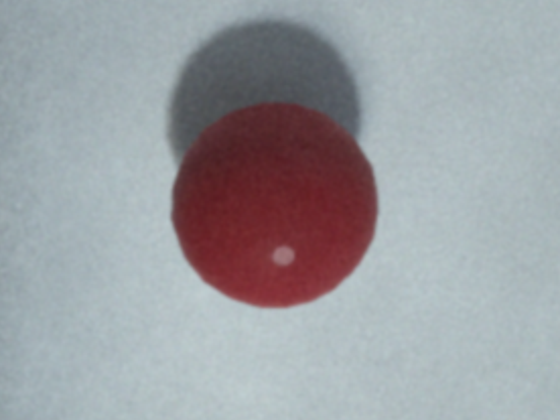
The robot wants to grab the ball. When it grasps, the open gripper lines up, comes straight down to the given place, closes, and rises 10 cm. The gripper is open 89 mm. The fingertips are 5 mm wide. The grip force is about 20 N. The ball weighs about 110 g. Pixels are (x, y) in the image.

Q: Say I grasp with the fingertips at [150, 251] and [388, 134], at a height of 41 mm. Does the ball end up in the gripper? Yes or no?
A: Yes
